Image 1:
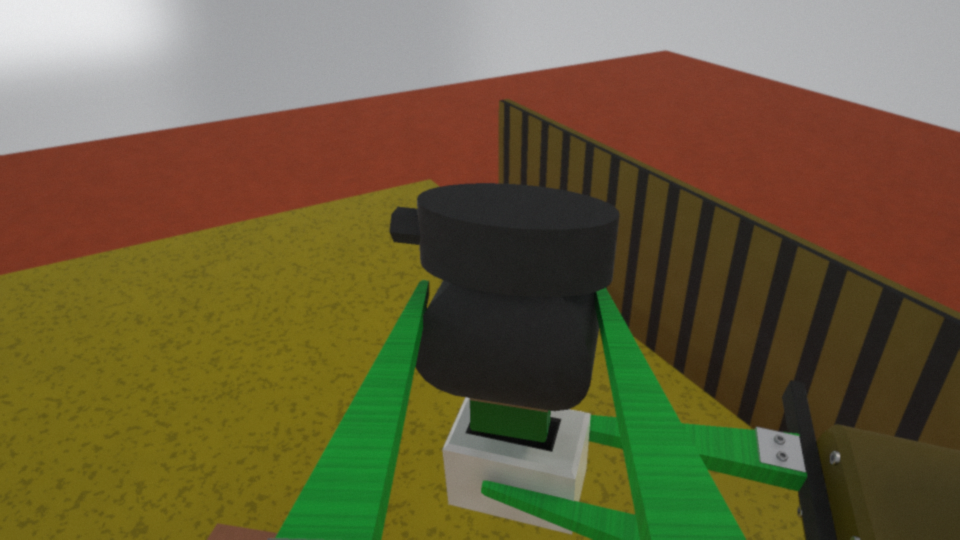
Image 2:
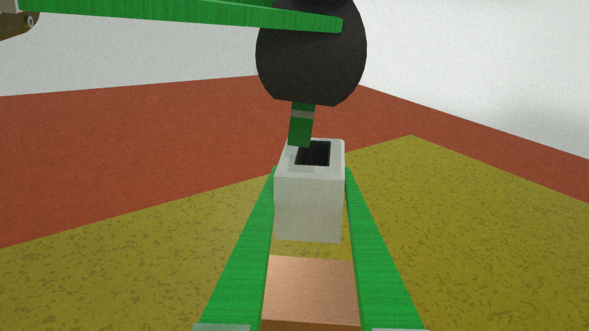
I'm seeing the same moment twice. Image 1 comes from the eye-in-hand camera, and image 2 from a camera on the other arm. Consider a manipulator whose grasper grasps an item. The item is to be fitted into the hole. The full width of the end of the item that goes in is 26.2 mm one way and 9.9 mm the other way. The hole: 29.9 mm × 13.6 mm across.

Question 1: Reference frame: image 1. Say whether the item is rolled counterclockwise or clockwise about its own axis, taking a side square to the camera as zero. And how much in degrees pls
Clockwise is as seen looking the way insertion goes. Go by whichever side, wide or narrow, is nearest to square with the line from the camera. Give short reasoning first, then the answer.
Across its tip, its midline runs from [475, 421] to [546, 432]
Square to the camera, that would run from [474, 425] to [546, 427]
So it's rolled about 11° clockwise
Answer: 11 degrees clockwise

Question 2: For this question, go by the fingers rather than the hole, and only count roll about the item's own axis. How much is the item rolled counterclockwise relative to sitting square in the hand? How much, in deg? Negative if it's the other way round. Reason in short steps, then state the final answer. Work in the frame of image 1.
Across its tip, its midline runs from [475, 421] to [546, 432]
Square in the fingers, that would run from [474, 425] to [546, 427]
So it's rolled about 11° clockwise
Answer: -11

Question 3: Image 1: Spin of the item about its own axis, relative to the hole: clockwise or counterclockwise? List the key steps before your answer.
Across its tip, its midline runs from [475, 421] to [546, 432]
Matched to the hole, that would run from [476, 419] to [545, 434]
So it's rolled about 4° counterclockwise
Answer: Counterclockwise

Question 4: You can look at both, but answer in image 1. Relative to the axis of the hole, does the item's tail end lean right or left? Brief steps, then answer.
Tip at [510, 426]
50 mm back along its center line: [513, 304]
If it were straight, that would be at [507, 314]
The difference has a component of 5.7 px right
At about 3.28 px/mm, that's 5.7 / 3.28 = 1.7 mm
Its tail end leans asin(1.7 / 50) = 2° that way, so its tip points left
Answer: Right

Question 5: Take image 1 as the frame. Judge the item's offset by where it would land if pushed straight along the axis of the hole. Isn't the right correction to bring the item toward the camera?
No

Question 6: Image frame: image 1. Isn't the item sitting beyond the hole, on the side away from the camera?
No

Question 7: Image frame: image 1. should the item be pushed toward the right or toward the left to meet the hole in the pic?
toward the right

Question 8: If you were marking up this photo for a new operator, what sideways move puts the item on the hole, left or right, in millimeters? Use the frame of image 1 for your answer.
Right, 1.2 mm

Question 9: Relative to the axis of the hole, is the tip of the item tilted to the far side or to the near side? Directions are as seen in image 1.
Near side

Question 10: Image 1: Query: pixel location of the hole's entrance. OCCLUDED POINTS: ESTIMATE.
[513, 426]

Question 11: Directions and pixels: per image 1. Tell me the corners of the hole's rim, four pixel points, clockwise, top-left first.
[479, 404], [558, 420], [550, 449], [468, 431]

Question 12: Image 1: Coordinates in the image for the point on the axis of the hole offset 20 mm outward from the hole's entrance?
[512, 386]

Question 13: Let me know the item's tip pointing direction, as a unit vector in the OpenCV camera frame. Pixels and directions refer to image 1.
[0.00, 0.87, 0.50]

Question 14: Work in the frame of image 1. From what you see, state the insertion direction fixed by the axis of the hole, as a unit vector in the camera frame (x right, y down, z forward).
[0.04, 0.81, 0.58]

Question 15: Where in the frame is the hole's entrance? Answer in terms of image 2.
[313, 152]

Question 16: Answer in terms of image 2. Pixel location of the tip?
[299, 136]

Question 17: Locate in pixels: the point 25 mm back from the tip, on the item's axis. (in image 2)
[306, 84]

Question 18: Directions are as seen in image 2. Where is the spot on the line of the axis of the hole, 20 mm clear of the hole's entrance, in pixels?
[315, 111]

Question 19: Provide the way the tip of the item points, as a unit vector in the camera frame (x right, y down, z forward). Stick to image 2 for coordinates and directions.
[-0.12, 0.90, 0.42]

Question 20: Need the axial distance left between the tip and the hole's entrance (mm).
7.7

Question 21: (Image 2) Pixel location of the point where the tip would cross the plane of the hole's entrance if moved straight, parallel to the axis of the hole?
[298, 151]

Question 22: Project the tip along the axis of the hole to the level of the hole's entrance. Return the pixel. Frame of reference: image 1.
[510, 441]

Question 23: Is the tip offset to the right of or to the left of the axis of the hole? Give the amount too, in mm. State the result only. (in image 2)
7.2 mm left

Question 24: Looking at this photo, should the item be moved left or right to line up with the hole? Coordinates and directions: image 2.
It should be moved right.
